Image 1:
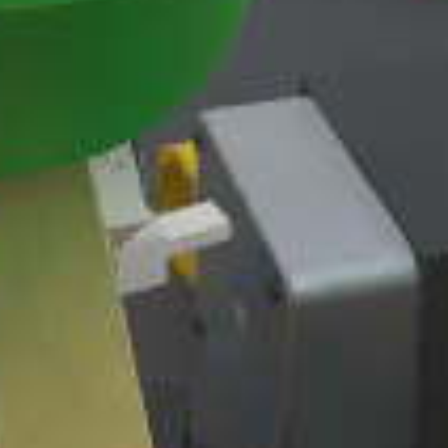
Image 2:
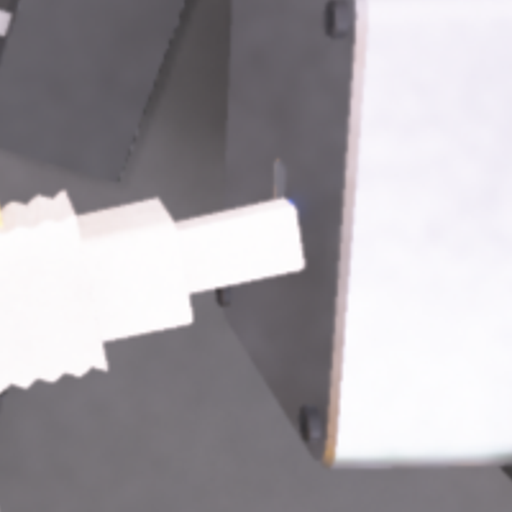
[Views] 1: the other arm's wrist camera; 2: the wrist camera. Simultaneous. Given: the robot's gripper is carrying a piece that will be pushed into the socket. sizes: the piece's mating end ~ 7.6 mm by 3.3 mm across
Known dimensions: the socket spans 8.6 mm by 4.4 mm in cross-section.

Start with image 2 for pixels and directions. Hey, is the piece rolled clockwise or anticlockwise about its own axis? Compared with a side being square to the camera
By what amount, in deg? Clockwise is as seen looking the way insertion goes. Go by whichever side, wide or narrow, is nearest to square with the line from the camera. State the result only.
20 degrees clockwise
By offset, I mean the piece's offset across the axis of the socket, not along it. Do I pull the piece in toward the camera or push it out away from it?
Push it out away from the camera, 17.7 mm.
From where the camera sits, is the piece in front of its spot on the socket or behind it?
in front
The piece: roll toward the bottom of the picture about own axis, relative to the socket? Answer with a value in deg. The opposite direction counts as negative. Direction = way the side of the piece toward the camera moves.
-1
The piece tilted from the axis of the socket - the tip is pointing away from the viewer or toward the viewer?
toward
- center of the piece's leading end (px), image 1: (220, 219)
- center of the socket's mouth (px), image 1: (238, 304)
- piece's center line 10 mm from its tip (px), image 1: (170, 233)
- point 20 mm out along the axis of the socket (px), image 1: (132, 322)
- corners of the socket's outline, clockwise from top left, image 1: (231, 280), (245, 308), (245, 329), (231, 299)
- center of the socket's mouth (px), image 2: (279, 195)
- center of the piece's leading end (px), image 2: (295, 233)
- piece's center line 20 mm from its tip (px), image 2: (121, 270)
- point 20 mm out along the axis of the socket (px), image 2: (121, 201)
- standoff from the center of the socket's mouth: 3.2 mm
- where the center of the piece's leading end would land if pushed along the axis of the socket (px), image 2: (323, 232)
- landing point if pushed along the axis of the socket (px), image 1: (237, 216)
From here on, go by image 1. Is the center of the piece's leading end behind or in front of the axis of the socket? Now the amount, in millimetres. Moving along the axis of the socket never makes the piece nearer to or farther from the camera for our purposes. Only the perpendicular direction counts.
10.2 mm in front
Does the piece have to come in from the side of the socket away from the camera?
No
